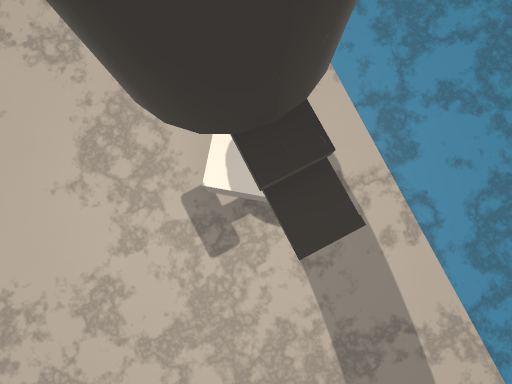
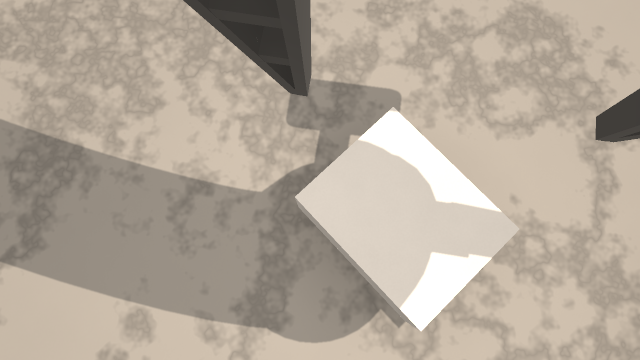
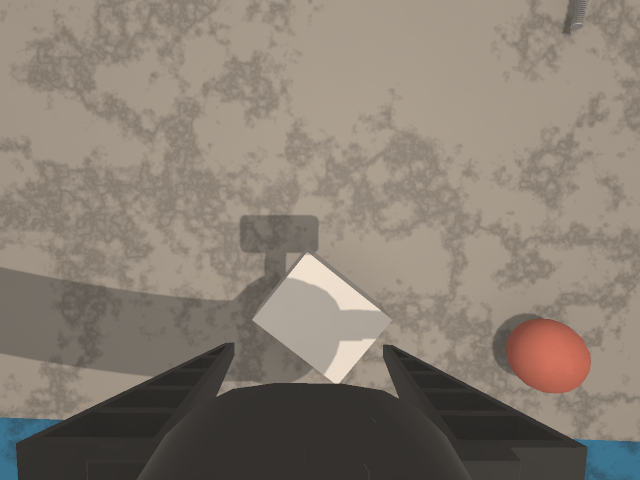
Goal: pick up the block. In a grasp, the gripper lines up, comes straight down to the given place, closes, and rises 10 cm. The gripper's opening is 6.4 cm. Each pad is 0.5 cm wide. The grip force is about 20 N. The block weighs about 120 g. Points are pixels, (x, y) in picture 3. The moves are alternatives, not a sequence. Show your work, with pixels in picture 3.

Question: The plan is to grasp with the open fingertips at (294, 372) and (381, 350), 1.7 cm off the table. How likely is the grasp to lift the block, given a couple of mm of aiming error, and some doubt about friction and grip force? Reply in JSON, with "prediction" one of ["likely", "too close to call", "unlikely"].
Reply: Way in: clear.
The fingers overlap it by 1.5 cm from their tips.
They meet a corner or a slope.
That's too steep for friction to hold.
Answer: {"prediction": "unlikely"}

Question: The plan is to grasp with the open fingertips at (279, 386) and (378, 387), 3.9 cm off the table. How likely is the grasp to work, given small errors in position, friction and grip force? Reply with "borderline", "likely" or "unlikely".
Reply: Way in: clear.
Between the pads: nothing. They close 0.7 cm short of it.
Answer: unlikely
